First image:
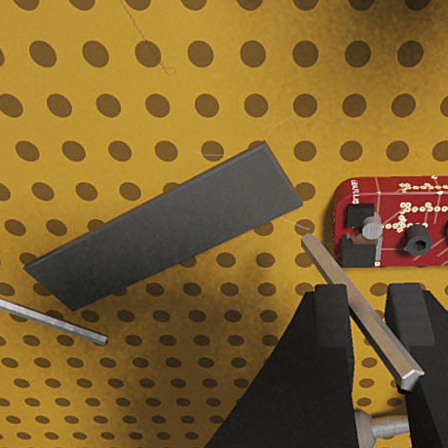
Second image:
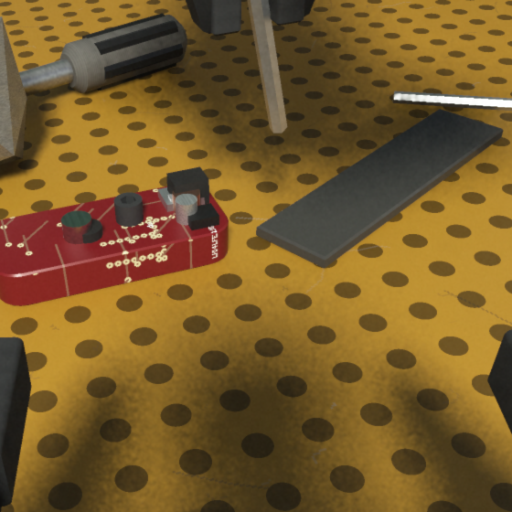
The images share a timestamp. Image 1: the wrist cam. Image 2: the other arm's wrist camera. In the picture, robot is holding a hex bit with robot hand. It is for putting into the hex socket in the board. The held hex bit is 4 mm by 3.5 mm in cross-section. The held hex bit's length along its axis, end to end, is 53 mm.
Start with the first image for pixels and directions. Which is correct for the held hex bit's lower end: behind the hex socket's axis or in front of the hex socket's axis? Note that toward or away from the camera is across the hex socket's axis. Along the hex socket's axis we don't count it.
In front
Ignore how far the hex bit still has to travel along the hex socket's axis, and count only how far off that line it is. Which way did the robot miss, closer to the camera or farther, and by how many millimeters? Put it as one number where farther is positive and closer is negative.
-25.0 mm
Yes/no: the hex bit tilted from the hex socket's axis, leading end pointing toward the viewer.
No
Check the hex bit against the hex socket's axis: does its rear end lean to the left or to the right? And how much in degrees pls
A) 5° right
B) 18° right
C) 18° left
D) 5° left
B
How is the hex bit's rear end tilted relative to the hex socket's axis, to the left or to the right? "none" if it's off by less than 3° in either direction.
Right
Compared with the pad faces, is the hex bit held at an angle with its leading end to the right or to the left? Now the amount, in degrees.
16° left
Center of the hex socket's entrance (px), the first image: (419, 245)
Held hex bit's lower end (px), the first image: (307, 240)
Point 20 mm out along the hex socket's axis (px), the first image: (432, 292)
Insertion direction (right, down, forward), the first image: [0.00, -0.65, 0.76]
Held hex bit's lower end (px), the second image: (278, 128)
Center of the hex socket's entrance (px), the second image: (128, 199)
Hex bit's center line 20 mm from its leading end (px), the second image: (267, 57)
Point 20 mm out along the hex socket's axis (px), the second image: (121, 127)
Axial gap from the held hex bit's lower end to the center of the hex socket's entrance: 22.5 mm
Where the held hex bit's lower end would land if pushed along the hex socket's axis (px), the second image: (273, 212)
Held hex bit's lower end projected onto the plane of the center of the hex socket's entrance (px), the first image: (307, 190)
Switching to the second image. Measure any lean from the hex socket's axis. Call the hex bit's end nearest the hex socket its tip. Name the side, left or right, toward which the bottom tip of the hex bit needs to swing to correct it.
left
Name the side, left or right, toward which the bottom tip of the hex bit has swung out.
right
